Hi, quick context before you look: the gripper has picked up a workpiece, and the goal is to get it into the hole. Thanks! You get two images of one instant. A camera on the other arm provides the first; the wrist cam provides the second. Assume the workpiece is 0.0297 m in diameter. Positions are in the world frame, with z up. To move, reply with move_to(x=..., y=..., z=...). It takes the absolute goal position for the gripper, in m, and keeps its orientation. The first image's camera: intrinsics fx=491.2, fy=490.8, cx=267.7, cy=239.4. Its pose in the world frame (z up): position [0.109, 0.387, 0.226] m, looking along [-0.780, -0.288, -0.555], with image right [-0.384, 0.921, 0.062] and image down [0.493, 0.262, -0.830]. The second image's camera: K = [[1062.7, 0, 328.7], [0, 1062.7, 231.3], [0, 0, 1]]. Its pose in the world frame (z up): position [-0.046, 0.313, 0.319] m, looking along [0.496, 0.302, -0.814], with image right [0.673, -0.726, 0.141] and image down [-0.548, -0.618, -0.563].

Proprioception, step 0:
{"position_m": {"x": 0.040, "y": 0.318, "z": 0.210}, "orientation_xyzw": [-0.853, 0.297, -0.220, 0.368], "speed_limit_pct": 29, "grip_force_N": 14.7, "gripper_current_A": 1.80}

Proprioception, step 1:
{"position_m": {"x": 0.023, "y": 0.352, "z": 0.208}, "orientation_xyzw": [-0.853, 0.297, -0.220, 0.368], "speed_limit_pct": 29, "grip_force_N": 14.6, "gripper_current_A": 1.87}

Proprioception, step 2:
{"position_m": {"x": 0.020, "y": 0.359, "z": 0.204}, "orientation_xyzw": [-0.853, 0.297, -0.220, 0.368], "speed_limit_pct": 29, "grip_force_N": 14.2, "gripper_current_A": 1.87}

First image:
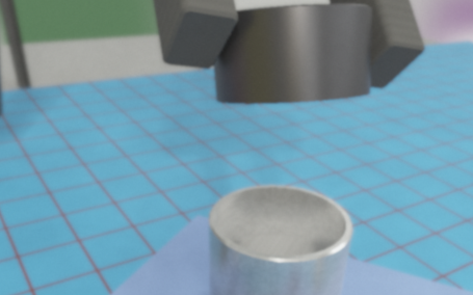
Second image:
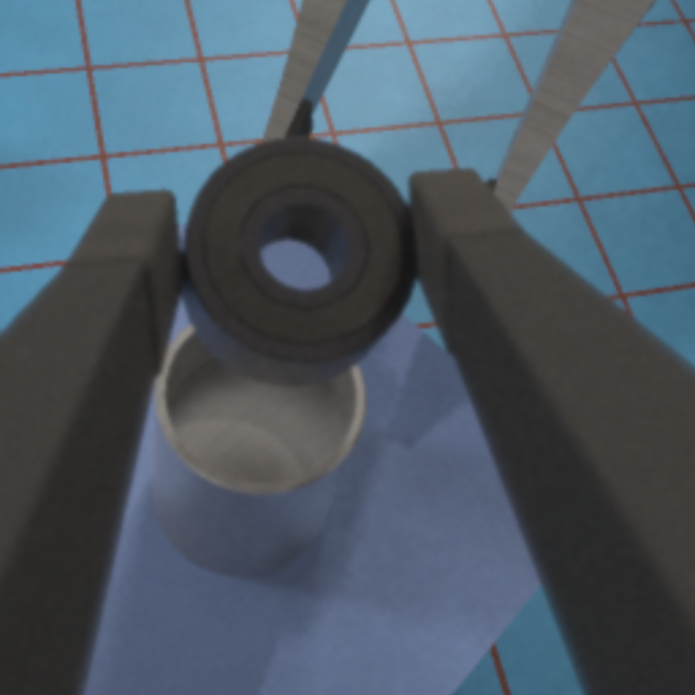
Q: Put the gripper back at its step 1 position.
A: move_to(x=0.023, y=0.352, z=0.208)
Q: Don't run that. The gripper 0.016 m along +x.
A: move_to(x=0.036, y=0.359, z=0.204)
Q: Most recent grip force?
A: 14.2 N
